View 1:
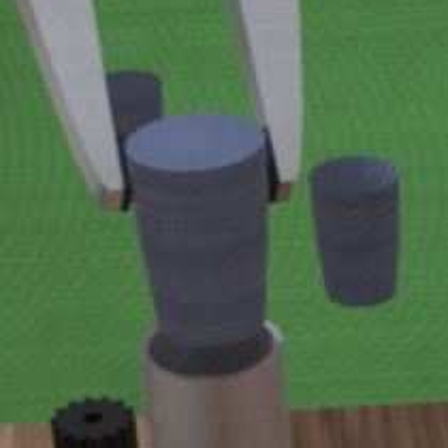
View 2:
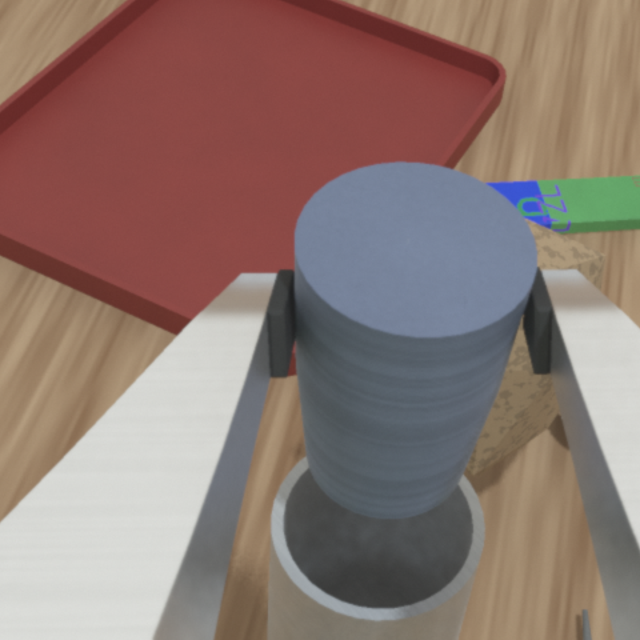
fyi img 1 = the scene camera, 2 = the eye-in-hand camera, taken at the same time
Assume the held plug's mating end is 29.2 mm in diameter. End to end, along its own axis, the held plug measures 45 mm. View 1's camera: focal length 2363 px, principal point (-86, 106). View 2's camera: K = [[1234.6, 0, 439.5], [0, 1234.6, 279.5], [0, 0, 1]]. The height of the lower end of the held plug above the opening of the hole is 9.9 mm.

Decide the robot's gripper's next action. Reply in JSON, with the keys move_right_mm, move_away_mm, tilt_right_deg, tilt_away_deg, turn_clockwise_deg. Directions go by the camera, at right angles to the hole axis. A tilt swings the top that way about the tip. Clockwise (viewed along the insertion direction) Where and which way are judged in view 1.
{"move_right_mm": -0.7, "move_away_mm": 6.6, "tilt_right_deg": 0, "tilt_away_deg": 0, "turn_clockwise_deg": 0}

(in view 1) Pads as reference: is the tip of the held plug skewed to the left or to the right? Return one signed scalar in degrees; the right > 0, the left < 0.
6
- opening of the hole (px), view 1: (210, 344)
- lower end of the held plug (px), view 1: (211, 320)
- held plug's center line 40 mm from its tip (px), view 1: (196, 161)
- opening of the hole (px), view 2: (379, 521)
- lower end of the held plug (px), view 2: (386, 449)
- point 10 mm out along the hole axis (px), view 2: (384, 486)
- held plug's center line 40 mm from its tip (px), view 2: (413, 271)
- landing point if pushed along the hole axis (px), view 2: (381, 485)
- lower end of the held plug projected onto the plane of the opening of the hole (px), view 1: (215, 358)
